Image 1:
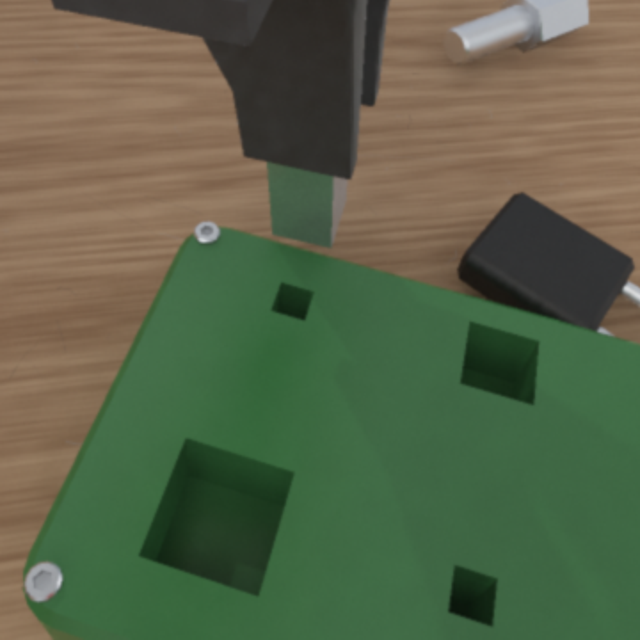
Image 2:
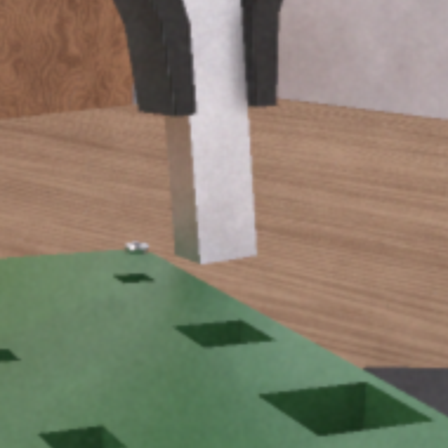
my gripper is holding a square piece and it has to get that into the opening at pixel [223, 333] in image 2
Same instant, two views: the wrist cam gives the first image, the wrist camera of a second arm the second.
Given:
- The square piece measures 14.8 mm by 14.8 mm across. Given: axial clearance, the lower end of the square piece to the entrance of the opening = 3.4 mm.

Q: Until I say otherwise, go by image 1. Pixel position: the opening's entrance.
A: [500, 361]

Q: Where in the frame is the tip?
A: [309, 217]

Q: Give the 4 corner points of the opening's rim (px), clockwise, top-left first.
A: [469, 321], [539, 341], [534, 405], [459, 383]

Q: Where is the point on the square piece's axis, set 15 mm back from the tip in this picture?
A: [309, 180]

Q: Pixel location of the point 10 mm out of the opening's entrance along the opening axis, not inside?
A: [513, 339]

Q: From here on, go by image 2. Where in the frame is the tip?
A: [215, 255]

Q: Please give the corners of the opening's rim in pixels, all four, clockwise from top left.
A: [171, 326], [241, 319], [277, 340], [204, 348]

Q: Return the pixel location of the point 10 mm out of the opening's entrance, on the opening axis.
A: [225, 286]

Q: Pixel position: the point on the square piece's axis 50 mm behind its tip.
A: [200, 45]

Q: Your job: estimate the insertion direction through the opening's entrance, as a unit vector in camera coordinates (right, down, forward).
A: [-0.03, 0.97, 0.25]

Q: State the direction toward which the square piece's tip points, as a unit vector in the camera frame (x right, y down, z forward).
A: [0.07, 0.97, 0.22]

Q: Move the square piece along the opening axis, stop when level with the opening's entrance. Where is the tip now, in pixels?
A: [215, 269]

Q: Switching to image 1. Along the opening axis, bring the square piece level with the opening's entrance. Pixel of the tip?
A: [308, 225]

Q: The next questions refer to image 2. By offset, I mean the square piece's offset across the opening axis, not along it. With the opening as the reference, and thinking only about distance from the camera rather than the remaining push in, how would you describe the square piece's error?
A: Further from the camera than the target

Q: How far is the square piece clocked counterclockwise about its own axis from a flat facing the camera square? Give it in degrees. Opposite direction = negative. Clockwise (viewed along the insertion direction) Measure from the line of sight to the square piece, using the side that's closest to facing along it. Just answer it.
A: +25

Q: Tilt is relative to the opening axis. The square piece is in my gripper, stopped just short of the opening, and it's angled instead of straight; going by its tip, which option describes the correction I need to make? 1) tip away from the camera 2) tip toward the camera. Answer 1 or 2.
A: 1

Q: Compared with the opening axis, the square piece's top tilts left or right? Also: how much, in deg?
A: left, 6°

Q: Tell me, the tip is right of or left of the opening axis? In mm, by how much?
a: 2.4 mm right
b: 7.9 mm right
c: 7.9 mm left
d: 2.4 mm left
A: d

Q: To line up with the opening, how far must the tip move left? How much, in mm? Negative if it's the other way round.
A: -2.4

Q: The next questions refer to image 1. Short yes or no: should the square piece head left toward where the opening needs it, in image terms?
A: No

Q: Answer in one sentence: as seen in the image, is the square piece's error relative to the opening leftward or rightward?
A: Its error is leftward.

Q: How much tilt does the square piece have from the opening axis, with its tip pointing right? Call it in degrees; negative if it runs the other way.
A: +4

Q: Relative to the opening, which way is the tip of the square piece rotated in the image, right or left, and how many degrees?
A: Right, 4 degrees
